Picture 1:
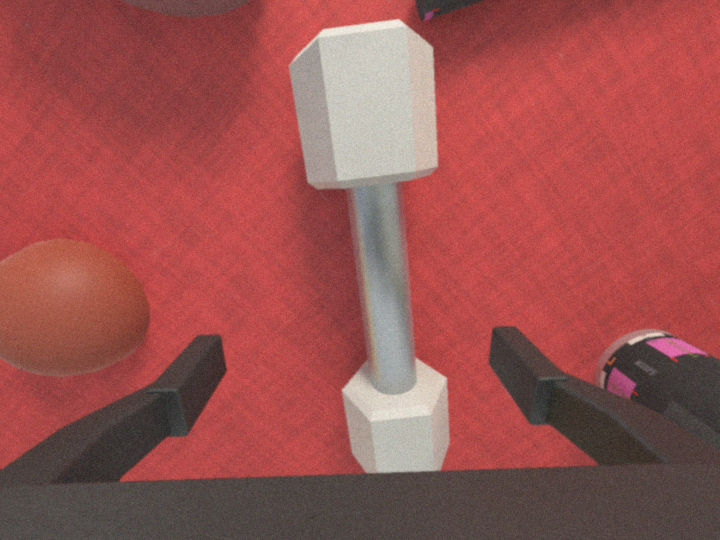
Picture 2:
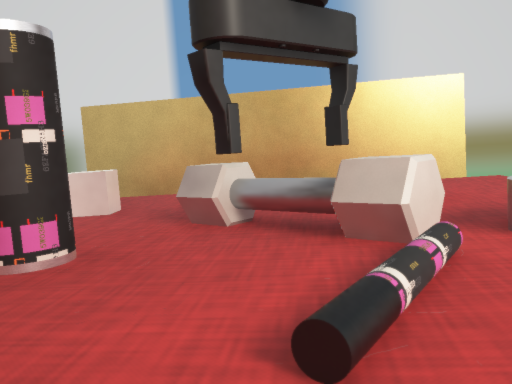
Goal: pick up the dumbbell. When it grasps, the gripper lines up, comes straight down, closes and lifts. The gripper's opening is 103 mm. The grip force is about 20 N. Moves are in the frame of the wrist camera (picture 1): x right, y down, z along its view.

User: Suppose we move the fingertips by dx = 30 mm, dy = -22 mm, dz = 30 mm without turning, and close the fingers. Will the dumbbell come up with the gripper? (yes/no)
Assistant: yes
